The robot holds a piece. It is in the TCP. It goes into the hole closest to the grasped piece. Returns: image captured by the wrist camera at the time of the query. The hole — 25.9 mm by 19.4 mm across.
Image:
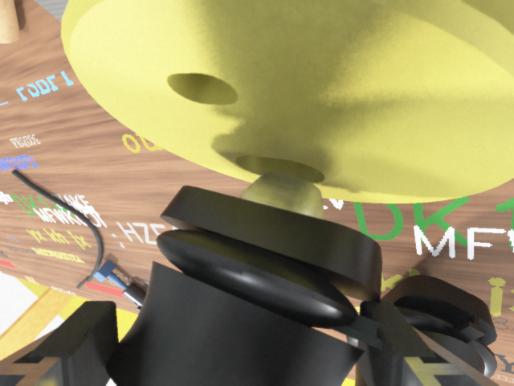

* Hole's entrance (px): (279, 170)
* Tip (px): (291, 185)
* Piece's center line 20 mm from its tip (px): (264, 254)
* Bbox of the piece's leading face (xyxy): [262, 172, 321, 197]
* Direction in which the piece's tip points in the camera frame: [0.37, -0.88, 0.30]
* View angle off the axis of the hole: 74.2°
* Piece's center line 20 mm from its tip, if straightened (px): (274, 258)
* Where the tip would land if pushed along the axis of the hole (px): (294, 172)

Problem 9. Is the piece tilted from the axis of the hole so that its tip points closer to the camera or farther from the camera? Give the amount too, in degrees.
6.7° farther

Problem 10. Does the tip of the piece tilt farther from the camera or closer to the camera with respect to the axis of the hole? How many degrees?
6.7° farther

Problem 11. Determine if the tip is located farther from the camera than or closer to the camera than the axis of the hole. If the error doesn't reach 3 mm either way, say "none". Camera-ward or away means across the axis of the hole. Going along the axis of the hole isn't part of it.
none

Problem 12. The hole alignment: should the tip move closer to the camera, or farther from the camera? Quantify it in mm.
1 mm farther

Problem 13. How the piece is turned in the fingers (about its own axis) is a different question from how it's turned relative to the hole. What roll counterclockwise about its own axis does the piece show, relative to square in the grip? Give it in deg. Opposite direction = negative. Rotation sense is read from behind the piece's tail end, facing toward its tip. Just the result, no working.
22.2

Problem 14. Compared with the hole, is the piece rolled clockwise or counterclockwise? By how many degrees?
1.2° counterclockwise

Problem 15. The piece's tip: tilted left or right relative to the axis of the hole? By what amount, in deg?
7.7° right

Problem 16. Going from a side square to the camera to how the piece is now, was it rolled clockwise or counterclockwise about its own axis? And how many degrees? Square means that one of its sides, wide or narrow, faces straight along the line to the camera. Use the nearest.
23.7° counterclockwise

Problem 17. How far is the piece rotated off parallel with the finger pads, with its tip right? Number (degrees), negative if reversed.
21.7
